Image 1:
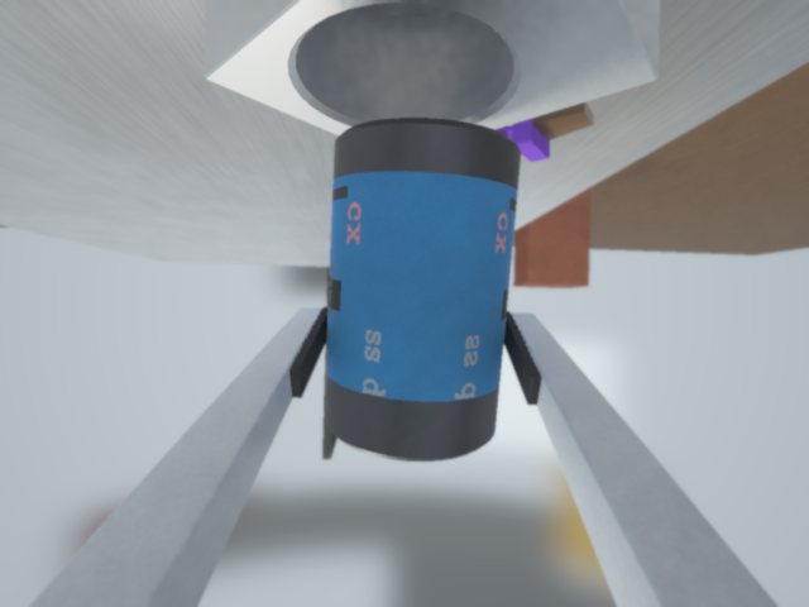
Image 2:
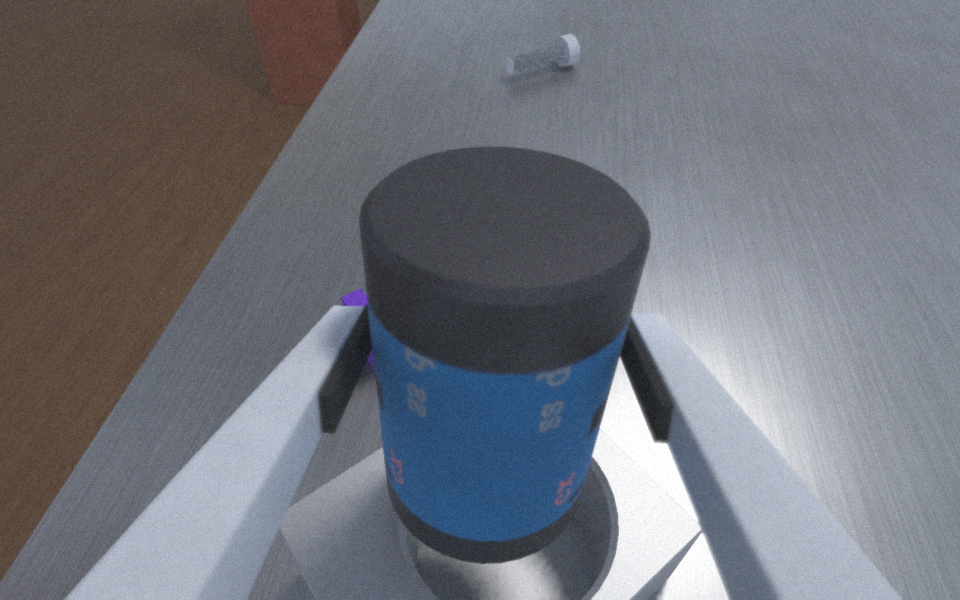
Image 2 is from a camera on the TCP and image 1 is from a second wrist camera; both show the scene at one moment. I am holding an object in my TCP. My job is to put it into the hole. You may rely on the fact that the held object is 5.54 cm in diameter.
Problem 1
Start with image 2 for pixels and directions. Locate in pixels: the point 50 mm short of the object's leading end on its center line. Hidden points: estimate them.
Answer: (494, 346)

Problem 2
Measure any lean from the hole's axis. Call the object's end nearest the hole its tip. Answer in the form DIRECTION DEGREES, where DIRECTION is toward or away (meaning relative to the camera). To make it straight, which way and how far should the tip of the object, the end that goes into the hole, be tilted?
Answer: away 8

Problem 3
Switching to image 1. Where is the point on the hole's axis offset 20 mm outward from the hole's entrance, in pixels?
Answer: (402, 154)

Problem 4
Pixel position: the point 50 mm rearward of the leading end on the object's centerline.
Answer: (416, 309)

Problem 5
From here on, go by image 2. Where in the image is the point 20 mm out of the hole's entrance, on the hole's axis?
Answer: (510, 480)

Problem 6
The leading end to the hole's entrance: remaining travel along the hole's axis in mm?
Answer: 15.4 mm

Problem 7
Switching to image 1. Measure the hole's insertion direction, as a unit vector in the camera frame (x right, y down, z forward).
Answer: [0.03, -1.00, 0.02]

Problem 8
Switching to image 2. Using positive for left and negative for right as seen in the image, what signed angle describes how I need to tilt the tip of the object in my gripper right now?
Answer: -2°

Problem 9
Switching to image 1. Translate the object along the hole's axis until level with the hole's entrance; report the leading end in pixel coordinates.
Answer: (428, 95)

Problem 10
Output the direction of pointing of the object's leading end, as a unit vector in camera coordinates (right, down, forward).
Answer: [0.06, -0.99, -0.12]

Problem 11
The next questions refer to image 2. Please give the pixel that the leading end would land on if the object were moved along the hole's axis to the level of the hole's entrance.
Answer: (484, 495)

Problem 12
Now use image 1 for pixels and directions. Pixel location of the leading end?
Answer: (427, 145)

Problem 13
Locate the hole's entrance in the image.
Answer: (404, 87)

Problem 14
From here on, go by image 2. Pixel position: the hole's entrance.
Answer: (507, 510)

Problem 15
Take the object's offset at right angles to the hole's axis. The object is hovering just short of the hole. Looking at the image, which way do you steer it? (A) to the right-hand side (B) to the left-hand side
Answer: A

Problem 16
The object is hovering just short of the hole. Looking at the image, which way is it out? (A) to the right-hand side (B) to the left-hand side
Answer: B

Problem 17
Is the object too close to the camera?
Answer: No.

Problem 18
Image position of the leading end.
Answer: (484, 471)
